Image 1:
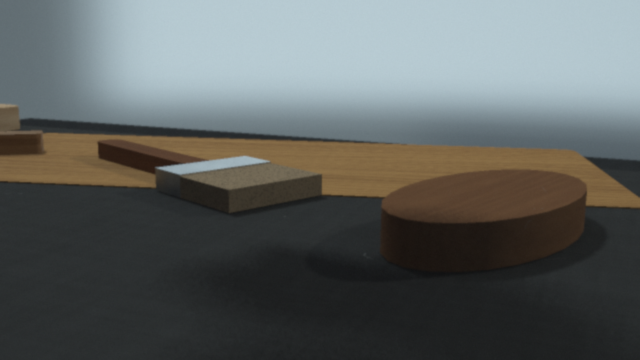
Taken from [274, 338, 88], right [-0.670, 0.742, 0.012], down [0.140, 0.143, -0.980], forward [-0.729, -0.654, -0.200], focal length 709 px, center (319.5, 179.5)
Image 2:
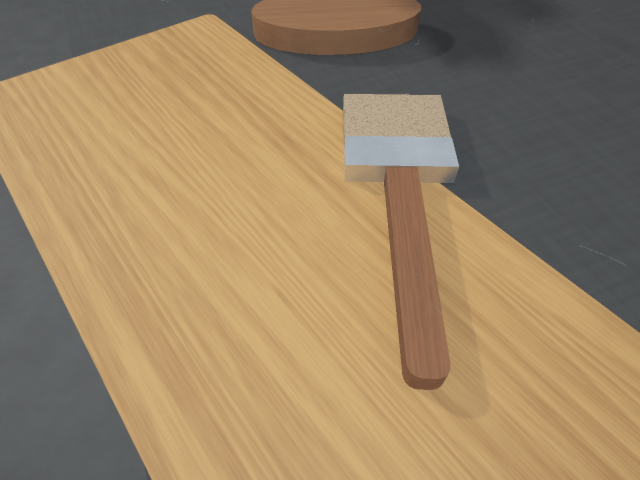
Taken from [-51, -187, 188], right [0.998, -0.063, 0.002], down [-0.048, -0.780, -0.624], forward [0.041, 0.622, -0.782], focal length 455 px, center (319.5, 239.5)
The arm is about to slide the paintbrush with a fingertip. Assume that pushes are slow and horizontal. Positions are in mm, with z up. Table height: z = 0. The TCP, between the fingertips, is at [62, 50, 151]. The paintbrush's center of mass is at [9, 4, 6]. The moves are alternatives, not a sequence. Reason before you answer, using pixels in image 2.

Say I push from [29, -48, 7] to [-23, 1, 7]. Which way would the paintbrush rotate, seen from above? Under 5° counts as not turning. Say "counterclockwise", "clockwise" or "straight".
Center of mass: [400, 173]
Path: [459, 242] to [347, 179]
Looking along the push, its line passes 24 mm left of the center of mass.
Pushing on the left turns it clockwise.
Answer: clockwise

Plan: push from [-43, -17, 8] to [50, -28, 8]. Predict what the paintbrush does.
Center of mass: [400, 173]
Path: [313, 202] to [486, 209]
Looking along the push, its line passes 27 mm right of the center of mass.
Pushing on the right turns it counterclockwise.
Answer: It slides, and turns counterclockwise by about 40° (seen from above).

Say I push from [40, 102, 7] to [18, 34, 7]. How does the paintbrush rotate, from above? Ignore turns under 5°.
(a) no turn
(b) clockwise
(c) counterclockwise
Center of mass: [400, 173]
Path: [420, 76] to [408, 139]
The line of the push goes through the center of mass.
That leaves almost no lever to turn it.
Answer: a

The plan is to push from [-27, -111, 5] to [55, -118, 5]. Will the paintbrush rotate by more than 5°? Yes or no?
Center of mass: [400, 173]
Path: [363, 367] to [558, 371]
Looking along the push, its line passes 118 mm right of the center of mass.
Pushing on the right turns it counterclockwise.
Answer: Yes
